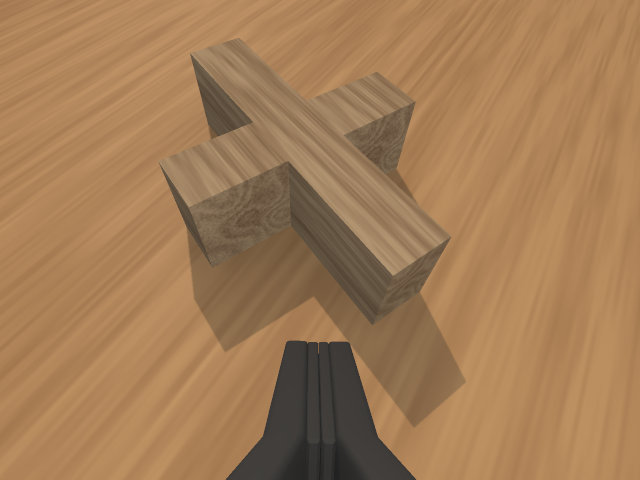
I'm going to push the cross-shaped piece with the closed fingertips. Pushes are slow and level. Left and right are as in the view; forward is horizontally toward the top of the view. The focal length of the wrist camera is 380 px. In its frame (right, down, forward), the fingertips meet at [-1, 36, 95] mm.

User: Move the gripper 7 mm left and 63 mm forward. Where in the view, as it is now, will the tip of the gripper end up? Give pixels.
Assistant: [296, 190]

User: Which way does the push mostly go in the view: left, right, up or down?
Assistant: up

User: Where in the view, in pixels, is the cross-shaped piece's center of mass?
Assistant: [298, 165]

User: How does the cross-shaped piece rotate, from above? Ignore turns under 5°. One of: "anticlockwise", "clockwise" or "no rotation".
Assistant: no rotation

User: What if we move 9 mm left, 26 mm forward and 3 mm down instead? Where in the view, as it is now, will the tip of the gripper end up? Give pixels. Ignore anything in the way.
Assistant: [287, 291]

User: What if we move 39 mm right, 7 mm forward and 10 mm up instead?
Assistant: [481, 344]

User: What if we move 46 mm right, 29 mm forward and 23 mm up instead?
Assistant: [504, 239]
